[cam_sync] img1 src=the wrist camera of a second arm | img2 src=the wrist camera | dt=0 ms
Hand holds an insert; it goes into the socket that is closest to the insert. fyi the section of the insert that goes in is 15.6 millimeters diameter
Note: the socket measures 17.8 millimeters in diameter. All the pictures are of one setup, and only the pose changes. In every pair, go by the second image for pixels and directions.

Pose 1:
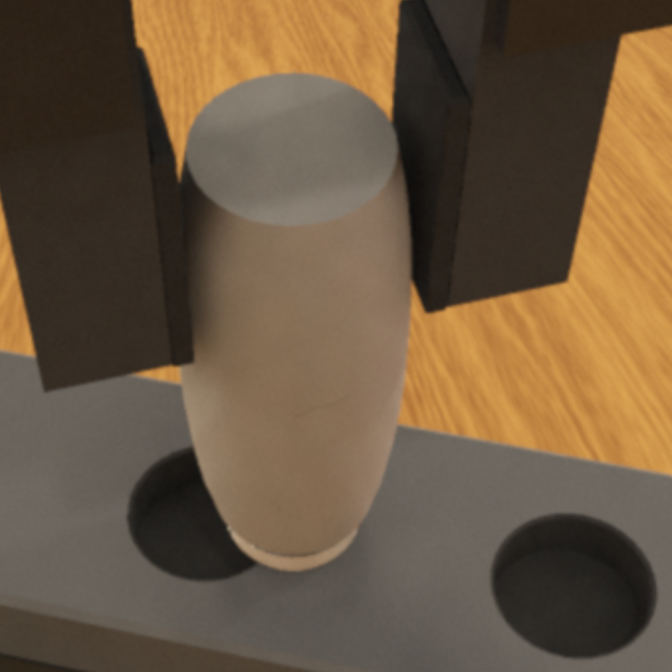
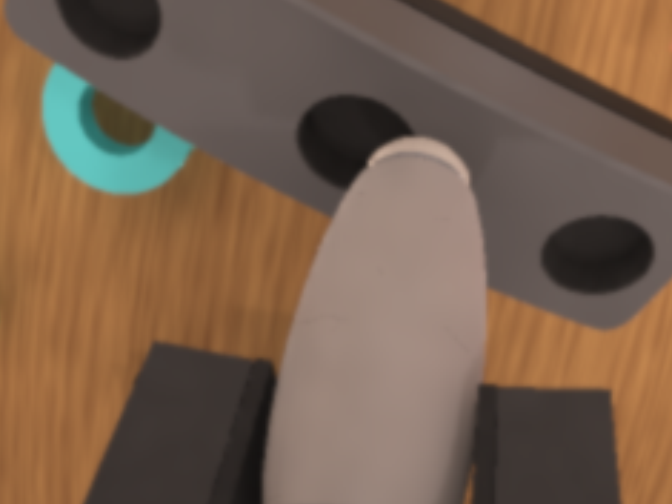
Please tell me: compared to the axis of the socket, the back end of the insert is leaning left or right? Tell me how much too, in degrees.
0°

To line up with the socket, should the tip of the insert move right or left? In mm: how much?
Left, 10 mm
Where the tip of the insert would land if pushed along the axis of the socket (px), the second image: (419, 171)
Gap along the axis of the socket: 0 mm

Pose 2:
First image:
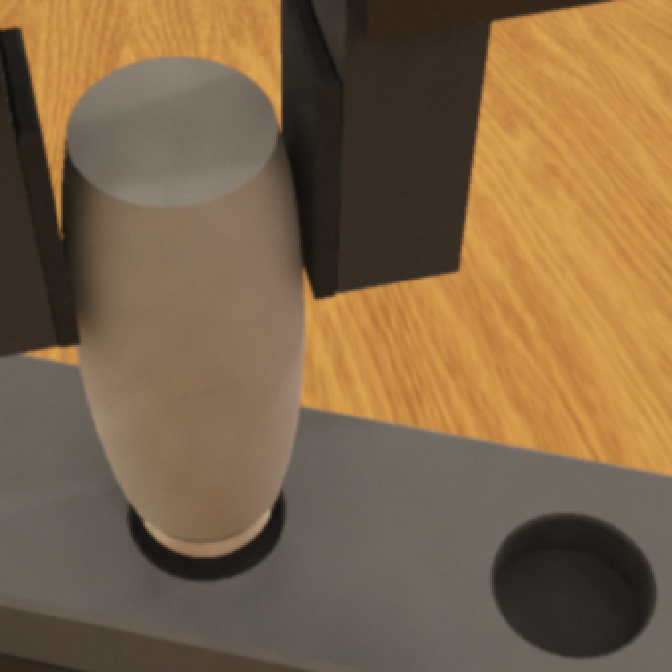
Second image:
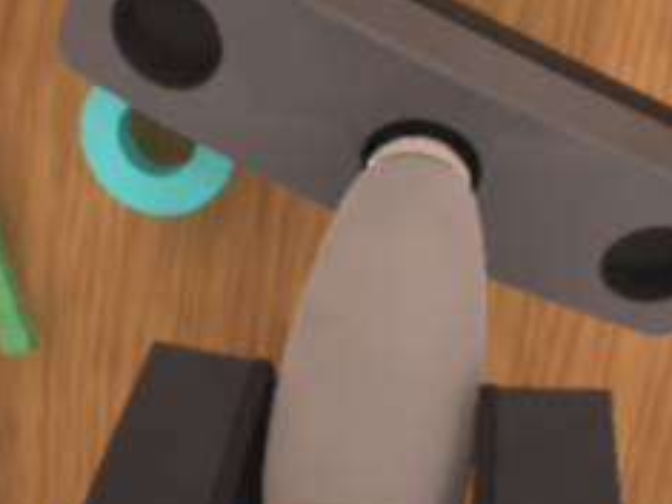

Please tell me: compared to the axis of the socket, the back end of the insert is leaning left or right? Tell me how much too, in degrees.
0°

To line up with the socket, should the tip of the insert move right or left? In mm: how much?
0 mm
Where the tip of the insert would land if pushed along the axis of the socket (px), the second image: (420, 168)
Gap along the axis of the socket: 1 mm
